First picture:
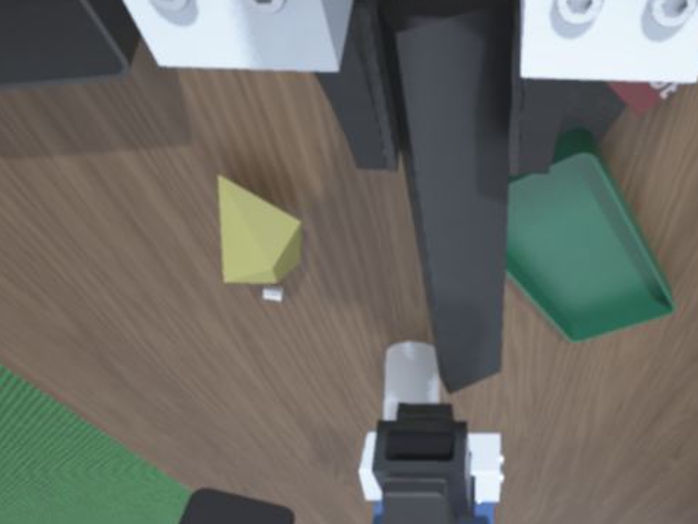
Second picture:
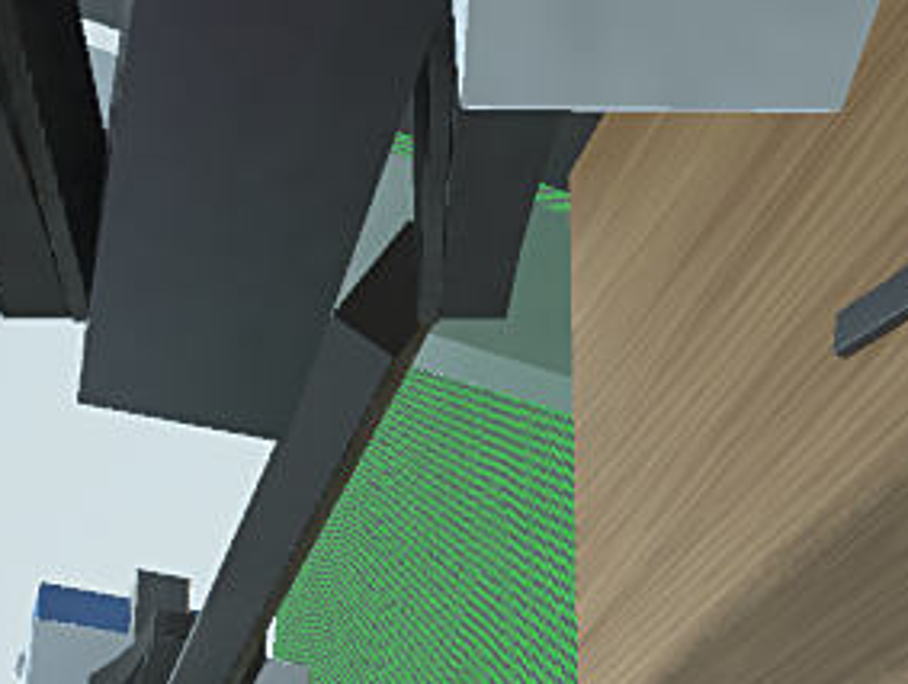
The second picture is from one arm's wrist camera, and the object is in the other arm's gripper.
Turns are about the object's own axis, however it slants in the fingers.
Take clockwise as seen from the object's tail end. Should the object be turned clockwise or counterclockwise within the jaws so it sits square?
clockwise

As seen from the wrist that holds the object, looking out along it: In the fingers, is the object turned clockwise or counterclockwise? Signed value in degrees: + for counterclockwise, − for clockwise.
+28
